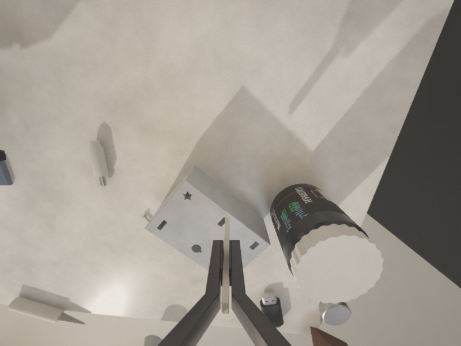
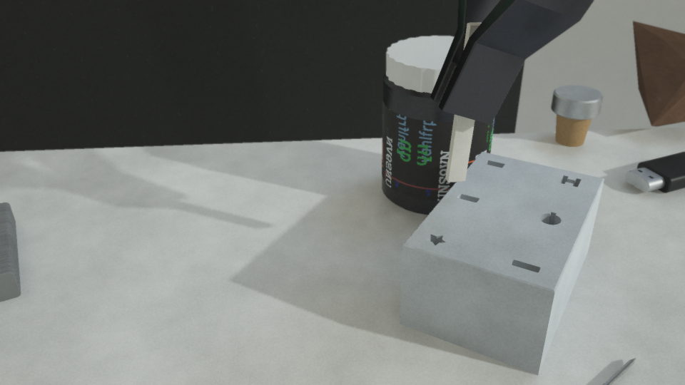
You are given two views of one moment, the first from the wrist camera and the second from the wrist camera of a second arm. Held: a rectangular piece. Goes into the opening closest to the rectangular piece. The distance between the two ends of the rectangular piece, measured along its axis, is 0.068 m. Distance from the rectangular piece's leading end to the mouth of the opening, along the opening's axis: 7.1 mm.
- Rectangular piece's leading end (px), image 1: (227, 221)
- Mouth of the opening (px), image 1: (222, 222)
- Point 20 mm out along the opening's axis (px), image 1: (221, 237)
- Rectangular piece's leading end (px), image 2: (455, 180)
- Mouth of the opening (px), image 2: (468, 198)
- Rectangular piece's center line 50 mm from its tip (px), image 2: (471, 68)
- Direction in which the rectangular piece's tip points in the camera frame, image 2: [-0.04, 0.87, 0.50]
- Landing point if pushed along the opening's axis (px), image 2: (454, 194)
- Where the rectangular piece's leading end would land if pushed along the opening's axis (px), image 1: (227, 216)

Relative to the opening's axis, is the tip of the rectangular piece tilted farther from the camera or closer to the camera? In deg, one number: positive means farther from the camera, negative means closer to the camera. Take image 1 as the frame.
-3

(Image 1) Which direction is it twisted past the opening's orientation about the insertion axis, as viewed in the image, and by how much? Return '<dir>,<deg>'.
counterclockwise,41

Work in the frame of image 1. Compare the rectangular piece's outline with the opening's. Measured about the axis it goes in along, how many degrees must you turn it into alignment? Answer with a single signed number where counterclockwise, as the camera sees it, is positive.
-41 degrees

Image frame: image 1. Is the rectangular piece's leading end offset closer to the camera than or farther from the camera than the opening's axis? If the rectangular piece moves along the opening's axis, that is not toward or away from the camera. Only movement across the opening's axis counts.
Closer
